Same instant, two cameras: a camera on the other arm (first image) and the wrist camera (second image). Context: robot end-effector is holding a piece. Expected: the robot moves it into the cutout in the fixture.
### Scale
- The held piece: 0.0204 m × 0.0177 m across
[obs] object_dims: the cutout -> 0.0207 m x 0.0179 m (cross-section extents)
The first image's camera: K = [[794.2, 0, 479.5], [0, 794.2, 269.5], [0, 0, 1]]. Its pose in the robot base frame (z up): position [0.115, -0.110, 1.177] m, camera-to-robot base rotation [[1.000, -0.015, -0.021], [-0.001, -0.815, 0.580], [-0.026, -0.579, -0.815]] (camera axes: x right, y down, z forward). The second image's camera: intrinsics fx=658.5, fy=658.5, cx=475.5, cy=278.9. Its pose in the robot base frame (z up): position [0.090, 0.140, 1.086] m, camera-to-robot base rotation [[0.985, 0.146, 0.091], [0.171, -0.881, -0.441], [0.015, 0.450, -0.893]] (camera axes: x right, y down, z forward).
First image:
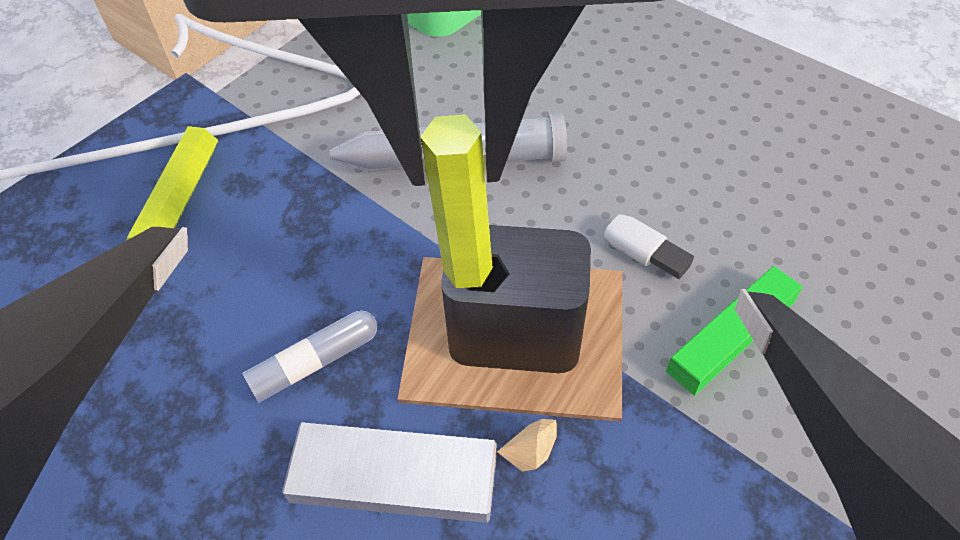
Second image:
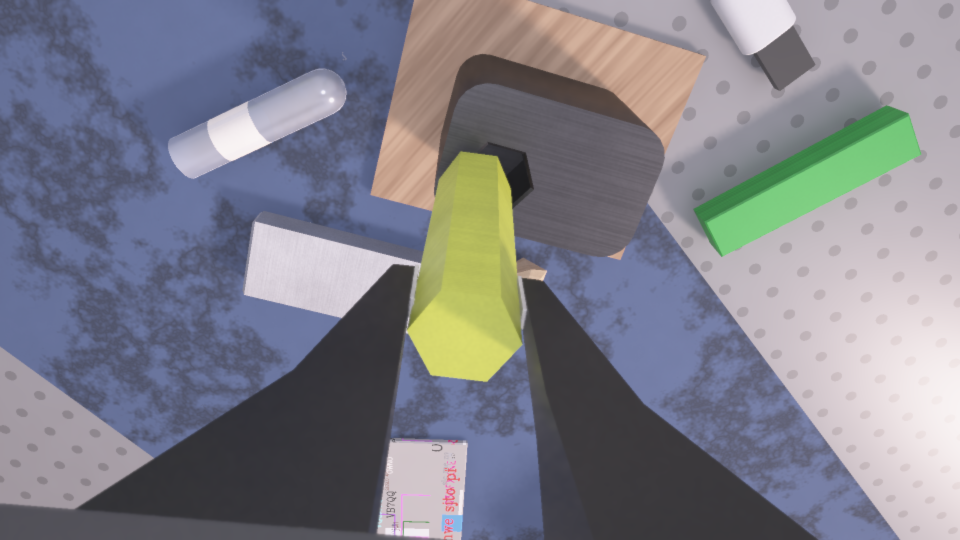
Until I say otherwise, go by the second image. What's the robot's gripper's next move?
Tilt the piece's tail end 2° right, pivoting on its tip. Roll it 9° clockwise, as seen from its tail end. Move the piece 0.63 cm right. Then push it straight in.
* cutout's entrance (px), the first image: (483, 272)
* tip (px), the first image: (467, 269)
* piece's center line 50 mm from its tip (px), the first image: (458, 192)
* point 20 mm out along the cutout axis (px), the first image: (481, 243)
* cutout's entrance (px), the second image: (496, 179)
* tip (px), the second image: (474, 184)
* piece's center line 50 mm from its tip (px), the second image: (469, 262)
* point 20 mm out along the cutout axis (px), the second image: (500, 203)
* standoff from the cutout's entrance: 0.37 cm
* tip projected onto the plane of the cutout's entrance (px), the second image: (474, 179)
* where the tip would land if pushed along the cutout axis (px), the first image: (468, 274)
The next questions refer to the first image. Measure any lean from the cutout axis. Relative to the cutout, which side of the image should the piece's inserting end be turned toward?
Left
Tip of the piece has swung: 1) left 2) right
2
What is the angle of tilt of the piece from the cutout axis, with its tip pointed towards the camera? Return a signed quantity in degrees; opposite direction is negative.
-1
